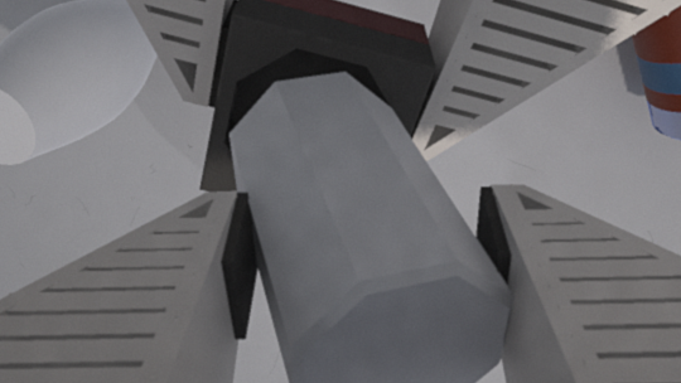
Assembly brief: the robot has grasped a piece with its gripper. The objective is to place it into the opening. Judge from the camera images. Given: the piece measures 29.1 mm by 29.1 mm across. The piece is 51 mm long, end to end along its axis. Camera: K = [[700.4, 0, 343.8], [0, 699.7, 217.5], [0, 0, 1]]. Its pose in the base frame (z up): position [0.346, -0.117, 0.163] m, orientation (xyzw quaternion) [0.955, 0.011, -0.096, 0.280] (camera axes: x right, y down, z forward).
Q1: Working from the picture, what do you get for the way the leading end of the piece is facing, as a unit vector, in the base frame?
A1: [-0.44, 0.12, -0.89]
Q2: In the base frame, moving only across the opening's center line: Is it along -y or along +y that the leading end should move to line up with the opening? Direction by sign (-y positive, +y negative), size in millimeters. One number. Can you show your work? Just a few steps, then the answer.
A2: Move right ≈ -0.4 mm, along [0.97, -0.14, -0.19]
Move to the far side ≈ -0.4 mm, along [-0.14, -0.99, -0.01]
y: -0.4 × -0.14 + -0.4 × -0.99 = 0.5 mm
Answer: -0.5
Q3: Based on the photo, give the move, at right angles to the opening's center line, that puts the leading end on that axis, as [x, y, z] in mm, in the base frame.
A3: [-0.4, 0.5, 0.1]
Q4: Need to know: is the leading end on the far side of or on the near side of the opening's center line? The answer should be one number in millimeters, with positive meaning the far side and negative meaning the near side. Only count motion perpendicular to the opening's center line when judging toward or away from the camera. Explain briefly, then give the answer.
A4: Leading end at (312, 146), opening at (311, 133)
Gap along the axis ≈ 4.2 mm
Pushed straight in, it lands at (313, 135)
Its miss has a component of 1.9 px to the far side
Scale that way ≈ 4.79 px/mm
Offset = 1.9 / 4.79 = 0.4 mm
Answer: 0.4
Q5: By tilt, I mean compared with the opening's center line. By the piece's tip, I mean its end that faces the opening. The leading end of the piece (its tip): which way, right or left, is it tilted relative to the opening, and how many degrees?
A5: Left, 16°
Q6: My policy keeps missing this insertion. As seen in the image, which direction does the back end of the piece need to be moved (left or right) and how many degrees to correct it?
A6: Left, 16 degrees
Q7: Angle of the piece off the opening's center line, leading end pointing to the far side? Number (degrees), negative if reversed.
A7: -3
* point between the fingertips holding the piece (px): (364, 227)
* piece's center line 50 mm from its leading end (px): (404, 354)
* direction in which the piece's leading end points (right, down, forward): [-0.27, -0.61, 0.75]
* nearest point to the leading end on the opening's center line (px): (310, 143)
